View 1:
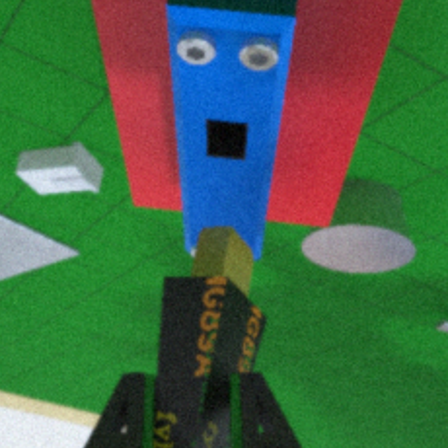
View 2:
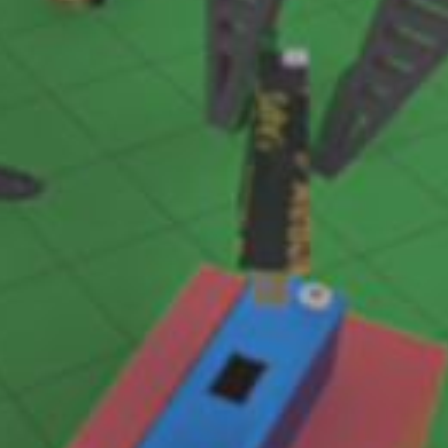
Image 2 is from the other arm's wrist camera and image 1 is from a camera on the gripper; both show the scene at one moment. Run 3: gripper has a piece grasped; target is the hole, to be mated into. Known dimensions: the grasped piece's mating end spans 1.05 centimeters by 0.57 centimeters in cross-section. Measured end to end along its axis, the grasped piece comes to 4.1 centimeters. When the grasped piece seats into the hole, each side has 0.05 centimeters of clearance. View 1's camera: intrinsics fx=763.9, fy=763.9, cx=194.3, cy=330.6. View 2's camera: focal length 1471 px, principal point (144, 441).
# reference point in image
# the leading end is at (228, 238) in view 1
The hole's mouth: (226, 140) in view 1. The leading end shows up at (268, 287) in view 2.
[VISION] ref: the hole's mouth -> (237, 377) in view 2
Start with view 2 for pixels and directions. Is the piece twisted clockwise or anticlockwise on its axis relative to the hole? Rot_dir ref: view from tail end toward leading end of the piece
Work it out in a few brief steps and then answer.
Across its leading end, its midline runs from (253, 287) to (283, 287)
Matched to the hole, that would run from (254, 283) to (282, 291)
So it's rolled about 24° anticlockwise
Answer: anticlockwise

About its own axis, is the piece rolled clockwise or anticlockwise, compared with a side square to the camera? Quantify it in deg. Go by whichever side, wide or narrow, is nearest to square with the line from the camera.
4 deg anticlockwise

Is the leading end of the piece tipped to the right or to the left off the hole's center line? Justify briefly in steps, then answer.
Leading end at (268, 287)
30 mm back along its center line: (280, 133)
If it were straight, that would be at (289, 134)
The difference has a component of 9.1 px to the left
At about 6.74 px/mm, that's 9.1 / 6.74 = 1.4 mm
Its tail end leans asin(1.4 / 30) = 3° that way, so its leading end points to the right
Answer: right

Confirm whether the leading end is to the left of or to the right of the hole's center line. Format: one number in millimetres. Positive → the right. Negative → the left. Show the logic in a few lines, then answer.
Leading end at (268, 287), hole at (237, 377)
Gap along the axis ≈ 20.1 mm
Pushed straight in, it lands at (256, 375)
Its miss has a component of 18.8 px to the right
Scale that way ≈ 5.78 px/mm
Offset = 18.8 / 5.78 = 3.3 mm
Answer: 3.3

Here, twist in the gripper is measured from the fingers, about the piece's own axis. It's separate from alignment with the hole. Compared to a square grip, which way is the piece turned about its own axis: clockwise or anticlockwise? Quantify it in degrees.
25 deg anticlockwise

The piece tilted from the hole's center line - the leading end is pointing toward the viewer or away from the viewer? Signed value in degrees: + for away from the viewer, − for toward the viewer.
0

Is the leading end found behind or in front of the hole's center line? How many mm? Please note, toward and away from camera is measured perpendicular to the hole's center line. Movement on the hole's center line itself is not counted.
1.2 mm behind
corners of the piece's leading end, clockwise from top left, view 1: (204, 226), (231, 225), (251, 249), (225, 250)
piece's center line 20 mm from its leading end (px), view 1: (208, 351)
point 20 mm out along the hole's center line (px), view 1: (212, 241)
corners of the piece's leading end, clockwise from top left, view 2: (253, 269), (282, 269), (284, 306), (254, 305)
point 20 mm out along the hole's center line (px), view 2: (248, 290)
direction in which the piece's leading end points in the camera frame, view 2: [0.00, 0.69, 0.72]
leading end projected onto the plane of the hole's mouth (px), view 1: (242, 135)

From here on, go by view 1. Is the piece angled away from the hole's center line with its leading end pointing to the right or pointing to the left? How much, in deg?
2 deg right

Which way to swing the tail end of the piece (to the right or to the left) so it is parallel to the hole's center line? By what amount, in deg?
2 deg right
